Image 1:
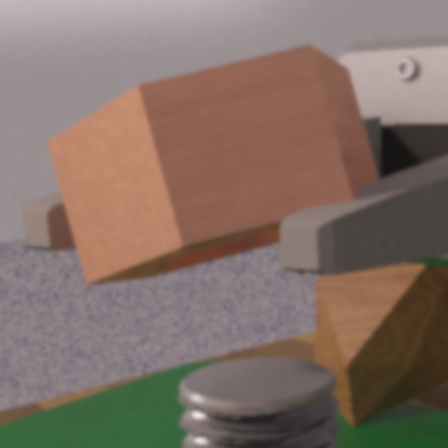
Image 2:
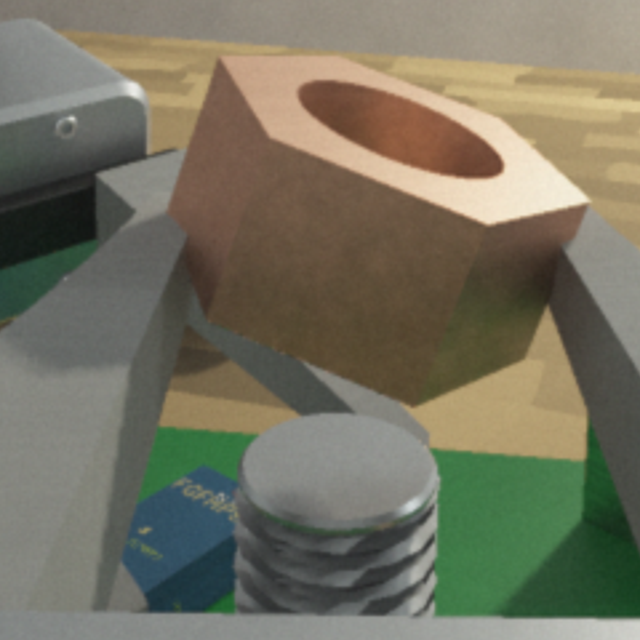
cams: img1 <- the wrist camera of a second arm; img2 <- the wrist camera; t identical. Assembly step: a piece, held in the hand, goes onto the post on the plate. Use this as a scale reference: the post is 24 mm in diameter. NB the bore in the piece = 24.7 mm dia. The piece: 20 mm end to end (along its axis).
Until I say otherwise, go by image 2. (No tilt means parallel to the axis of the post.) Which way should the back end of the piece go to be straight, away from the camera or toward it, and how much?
Away from the camera, 3 degrees.
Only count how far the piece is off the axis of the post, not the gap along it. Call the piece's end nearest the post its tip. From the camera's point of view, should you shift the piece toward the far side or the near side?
The near side
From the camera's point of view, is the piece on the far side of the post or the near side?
The far side
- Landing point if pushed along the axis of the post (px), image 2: (337, 451)
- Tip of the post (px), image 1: (257, 378)
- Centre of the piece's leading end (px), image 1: (240, 245)
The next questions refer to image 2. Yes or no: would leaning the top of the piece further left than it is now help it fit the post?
yes
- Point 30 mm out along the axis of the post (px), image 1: (246, 172)
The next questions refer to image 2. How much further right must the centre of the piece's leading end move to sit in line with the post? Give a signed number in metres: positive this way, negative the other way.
0.0000
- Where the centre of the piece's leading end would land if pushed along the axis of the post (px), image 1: (248, 382)
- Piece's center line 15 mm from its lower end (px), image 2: (384, 170)
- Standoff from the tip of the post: 0.0202 m
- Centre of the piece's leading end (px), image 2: (341, 286)
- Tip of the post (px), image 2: (337, 462)
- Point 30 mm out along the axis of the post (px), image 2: (342, 211)
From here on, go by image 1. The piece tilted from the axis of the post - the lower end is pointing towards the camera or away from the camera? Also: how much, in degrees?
14° towards
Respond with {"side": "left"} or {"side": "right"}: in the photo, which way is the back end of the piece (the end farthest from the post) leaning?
{"side": "left"}
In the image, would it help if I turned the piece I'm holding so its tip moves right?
No
